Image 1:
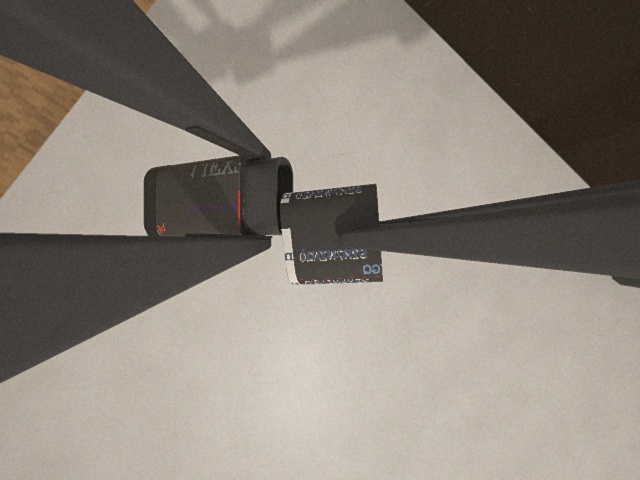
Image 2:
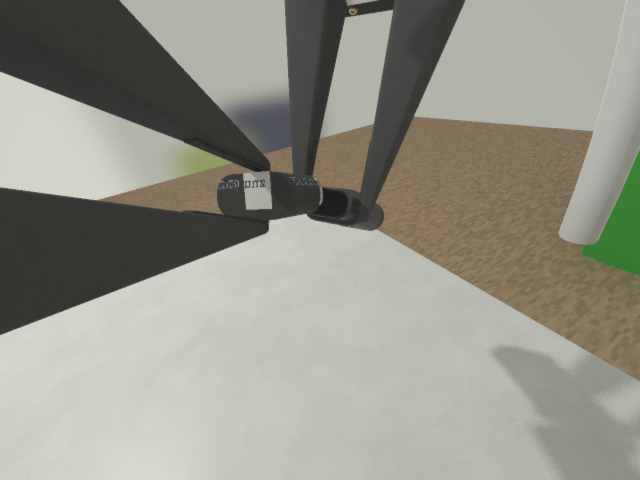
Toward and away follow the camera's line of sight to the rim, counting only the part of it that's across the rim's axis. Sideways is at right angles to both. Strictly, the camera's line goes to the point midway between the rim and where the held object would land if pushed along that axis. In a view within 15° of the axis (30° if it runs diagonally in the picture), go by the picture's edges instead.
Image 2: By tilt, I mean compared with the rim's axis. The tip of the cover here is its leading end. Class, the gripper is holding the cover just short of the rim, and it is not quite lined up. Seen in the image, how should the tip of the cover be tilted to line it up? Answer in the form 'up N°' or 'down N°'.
down 9°
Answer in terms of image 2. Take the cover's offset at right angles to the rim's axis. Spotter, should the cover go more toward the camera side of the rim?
Yes
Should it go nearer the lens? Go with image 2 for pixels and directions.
Yes
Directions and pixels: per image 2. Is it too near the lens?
No
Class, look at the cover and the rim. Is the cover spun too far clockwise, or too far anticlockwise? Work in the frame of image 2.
anticlockwise
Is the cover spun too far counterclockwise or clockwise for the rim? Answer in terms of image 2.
Counterclockwise
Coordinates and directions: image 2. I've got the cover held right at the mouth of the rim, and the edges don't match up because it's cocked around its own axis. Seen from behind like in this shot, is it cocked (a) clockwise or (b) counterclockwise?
b
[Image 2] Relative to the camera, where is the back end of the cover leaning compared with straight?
Toward the camera
